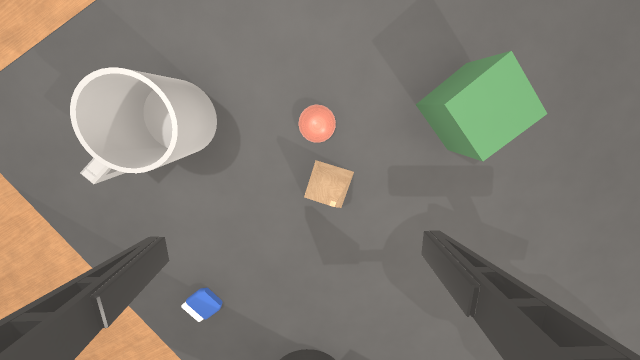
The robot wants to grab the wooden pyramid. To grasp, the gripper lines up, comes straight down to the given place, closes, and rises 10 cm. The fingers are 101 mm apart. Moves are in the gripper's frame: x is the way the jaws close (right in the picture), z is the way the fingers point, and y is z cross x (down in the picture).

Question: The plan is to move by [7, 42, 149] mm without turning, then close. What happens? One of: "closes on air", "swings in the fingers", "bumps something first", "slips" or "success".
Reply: slips
